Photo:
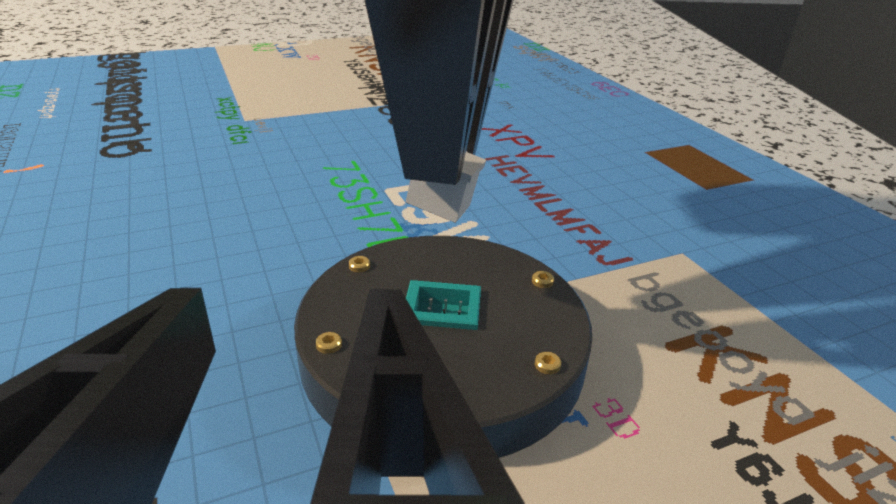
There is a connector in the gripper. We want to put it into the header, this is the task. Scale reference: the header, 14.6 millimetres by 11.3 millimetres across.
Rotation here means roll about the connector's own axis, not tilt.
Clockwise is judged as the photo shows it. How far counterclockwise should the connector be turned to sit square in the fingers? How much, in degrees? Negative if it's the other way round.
6
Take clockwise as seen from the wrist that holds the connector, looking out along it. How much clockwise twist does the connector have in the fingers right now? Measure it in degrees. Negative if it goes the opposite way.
6
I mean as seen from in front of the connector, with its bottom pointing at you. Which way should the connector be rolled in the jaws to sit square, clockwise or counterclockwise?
clockwise
